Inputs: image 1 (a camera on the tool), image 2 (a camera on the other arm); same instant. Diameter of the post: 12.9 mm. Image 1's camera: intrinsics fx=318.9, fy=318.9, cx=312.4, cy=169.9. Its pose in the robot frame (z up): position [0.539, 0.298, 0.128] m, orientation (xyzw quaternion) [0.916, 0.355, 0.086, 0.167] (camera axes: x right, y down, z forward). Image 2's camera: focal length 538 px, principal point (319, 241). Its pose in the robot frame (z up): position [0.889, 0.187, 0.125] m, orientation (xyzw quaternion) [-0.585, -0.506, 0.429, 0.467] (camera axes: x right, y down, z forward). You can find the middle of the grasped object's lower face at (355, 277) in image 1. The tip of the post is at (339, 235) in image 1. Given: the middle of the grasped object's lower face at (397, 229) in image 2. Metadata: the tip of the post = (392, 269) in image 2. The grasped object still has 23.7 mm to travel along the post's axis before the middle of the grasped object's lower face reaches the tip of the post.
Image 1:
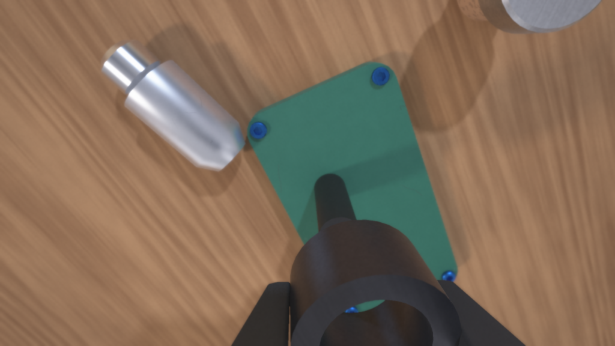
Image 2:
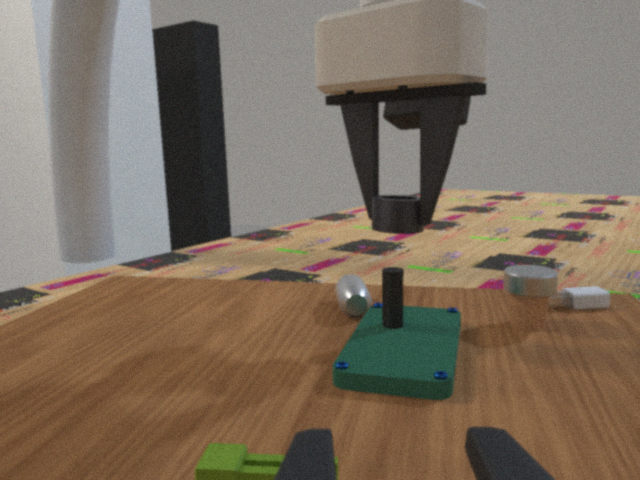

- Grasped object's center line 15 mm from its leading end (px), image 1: (371, 328)
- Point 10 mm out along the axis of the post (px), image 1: (344, 255)
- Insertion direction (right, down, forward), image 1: [-0.04, -0.37, 0.93]
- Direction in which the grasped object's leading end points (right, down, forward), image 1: [-0.07, -0.33, 0.94]
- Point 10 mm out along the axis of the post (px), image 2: (392, 253)
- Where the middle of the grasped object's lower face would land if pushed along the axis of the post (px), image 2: (397, 268)
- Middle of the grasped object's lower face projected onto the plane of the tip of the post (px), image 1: (342, 224)
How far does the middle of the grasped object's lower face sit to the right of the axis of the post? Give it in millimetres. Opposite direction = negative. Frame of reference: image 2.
2.7
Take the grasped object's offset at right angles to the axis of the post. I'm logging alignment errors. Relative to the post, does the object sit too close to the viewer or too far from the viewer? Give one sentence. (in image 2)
It sits too far from the viewer.
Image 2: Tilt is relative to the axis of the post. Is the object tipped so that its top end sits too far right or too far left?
right
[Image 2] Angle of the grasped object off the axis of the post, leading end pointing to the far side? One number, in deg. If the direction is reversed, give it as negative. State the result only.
-1
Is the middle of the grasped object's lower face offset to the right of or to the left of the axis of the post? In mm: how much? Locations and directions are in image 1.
Right, 1.6 mm
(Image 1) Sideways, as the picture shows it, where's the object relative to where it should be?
Too far right
